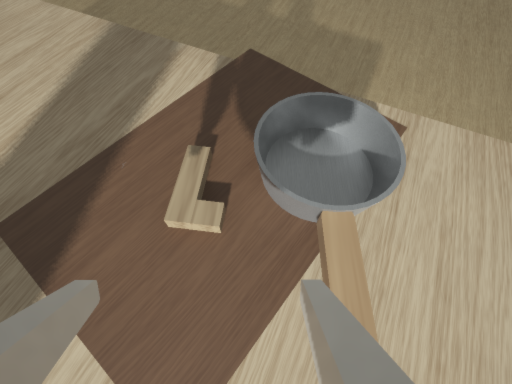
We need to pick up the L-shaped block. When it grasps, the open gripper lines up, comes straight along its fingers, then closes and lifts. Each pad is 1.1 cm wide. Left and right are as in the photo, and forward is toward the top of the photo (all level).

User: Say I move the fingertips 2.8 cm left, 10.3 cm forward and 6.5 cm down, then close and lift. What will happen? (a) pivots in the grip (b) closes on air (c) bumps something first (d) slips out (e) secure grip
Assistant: e

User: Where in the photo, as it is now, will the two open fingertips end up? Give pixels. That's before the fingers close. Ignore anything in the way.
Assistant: [143, 170] and [242, 170]

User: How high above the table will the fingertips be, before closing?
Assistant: 1.0 cm

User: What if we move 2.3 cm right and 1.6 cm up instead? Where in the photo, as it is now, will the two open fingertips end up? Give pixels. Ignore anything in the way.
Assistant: [139, 282] and [370, 281]

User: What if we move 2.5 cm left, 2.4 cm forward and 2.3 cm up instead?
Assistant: [16, 211] and [238, 212]
